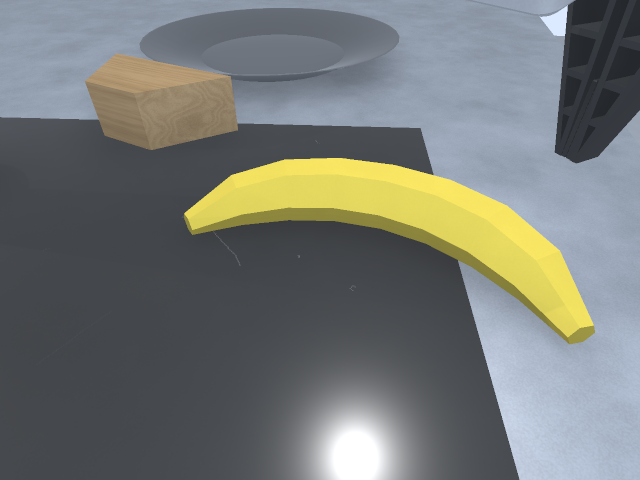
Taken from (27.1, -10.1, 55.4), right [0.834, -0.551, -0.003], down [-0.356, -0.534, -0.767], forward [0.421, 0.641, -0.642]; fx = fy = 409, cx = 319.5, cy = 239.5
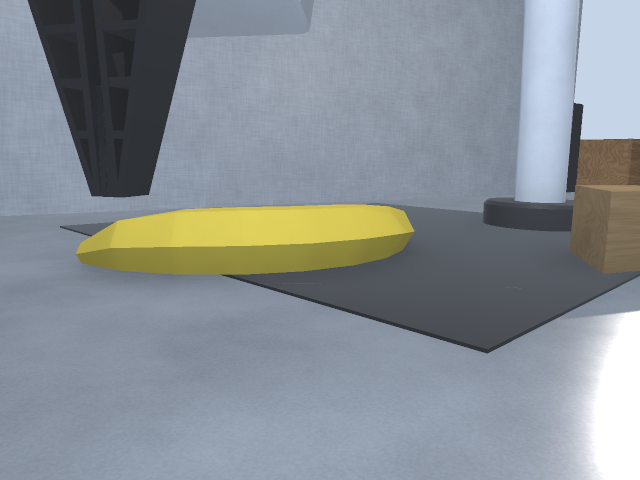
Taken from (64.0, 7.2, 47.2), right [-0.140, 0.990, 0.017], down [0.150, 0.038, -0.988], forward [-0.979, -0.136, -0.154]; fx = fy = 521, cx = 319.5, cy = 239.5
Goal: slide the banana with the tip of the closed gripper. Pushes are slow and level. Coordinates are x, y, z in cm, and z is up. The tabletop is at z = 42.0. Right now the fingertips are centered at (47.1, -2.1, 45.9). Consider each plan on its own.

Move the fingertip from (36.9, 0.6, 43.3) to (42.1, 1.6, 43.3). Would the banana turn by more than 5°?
Yes

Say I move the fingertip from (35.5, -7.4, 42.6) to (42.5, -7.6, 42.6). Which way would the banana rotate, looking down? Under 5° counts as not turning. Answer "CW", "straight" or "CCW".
CCW

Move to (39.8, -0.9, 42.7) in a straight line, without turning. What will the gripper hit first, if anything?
The banana

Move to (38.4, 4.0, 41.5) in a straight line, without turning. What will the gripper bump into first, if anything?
The banana
